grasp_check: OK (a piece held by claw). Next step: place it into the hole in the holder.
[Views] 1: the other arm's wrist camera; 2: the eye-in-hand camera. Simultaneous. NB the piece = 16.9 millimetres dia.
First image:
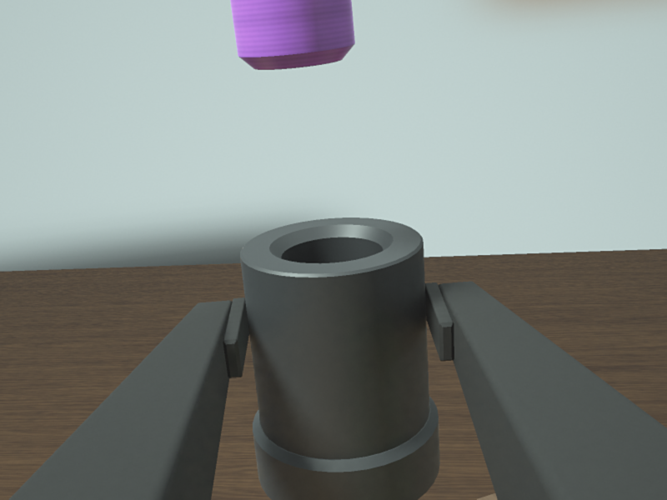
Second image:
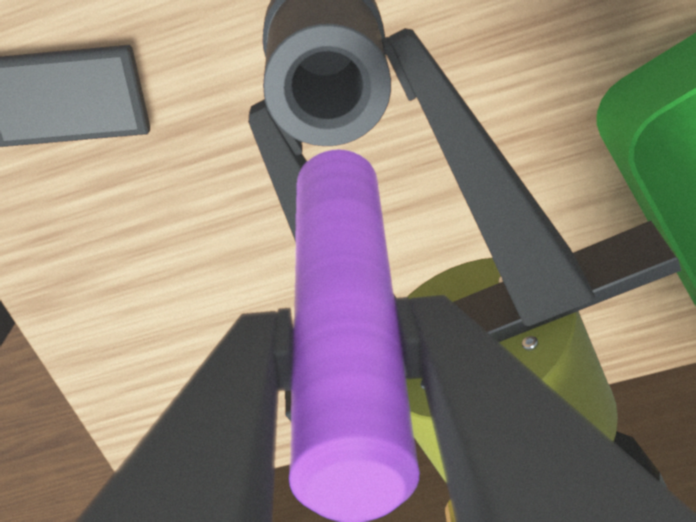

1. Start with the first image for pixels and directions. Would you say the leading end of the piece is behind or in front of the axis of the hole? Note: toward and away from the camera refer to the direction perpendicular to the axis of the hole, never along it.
in front
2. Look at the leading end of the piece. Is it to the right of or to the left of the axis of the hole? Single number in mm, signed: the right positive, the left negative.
-2.8
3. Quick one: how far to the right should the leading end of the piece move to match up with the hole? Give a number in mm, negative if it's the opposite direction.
+2.8
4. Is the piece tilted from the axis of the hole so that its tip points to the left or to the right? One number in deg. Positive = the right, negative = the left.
+1.5
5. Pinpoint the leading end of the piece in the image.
(298, 63)
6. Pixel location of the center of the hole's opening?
(331, 242)
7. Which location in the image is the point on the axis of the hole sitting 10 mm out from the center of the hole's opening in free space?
(326, 184)
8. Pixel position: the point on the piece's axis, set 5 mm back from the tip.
(294, 27)
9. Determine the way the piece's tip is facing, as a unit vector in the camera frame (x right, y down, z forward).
[0.10, 0.94, 0.34]
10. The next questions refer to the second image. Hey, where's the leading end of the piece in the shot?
(337, 180)
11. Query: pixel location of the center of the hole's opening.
(327, 89)
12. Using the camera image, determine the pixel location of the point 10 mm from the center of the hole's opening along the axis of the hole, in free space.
(328, 106)
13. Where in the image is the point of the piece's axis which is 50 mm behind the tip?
(346, 342)
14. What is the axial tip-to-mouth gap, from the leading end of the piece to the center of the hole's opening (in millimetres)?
30.0 mm
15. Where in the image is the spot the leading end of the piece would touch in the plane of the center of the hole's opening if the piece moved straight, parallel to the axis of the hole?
(332, 120)
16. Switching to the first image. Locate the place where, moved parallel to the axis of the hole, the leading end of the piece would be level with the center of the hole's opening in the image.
(315, 258)
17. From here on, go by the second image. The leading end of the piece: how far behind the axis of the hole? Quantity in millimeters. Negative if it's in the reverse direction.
+8.2
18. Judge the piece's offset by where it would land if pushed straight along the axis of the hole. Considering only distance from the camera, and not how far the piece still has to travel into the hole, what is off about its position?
It is too far from the camera
